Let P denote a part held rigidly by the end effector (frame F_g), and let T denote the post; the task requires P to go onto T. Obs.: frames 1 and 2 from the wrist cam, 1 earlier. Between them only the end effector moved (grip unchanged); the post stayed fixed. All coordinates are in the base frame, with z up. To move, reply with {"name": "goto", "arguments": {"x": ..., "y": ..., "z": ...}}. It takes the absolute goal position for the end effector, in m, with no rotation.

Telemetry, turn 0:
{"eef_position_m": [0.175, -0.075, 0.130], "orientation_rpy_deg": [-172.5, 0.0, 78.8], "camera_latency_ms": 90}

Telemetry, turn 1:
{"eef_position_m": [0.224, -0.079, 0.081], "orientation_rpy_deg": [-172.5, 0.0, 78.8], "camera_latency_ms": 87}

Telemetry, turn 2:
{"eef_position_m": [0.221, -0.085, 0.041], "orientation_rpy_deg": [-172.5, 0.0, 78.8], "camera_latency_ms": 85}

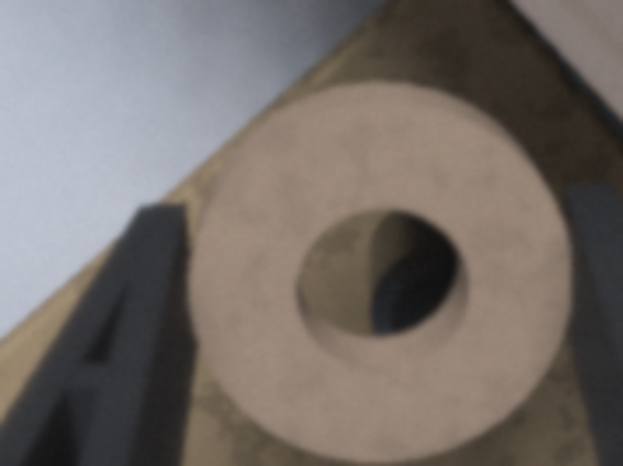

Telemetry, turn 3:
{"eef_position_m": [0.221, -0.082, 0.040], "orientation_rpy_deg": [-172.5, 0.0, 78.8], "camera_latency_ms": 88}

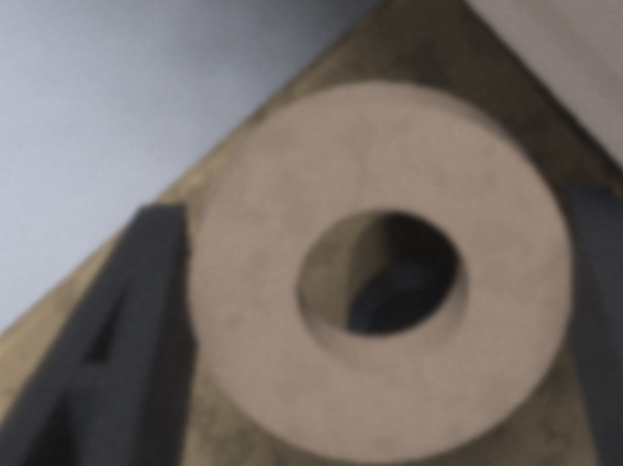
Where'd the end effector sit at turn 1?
[0.224, -0.079, 0.081]

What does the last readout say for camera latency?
88 ms
